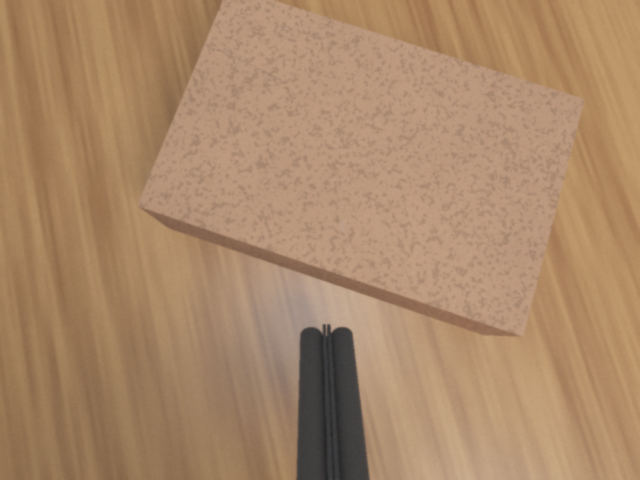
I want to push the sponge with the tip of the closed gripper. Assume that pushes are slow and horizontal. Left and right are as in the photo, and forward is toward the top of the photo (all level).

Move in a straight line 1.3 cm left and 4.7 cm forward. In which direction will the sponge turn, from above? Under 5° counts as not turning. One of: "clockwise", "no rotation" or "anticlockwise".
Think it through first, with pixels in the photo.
The push goes from (325, 359) to (277, 177).
In the photo, it goes mostly up.
The center of mass is at (361, 168).
The push's line passes left of the center of mass.
Pushing up, left of the center of mass, turns it clockwise.
Answer: clockwise

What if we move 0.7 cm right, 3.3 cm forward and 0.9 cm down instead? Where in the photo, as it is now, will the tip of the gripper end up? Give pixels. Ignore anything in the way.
(349, 236)

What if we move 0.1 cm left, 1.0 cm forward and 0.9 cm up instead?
(324, 316)

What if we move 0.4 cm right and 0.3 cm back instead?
(341, 369)

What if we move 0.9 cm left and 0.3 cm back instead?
(290, 373)

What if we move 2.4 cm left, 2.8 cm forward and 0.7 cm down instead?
(237, 252)

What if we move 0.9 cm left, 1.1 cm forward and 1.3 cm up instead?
(286, 311)
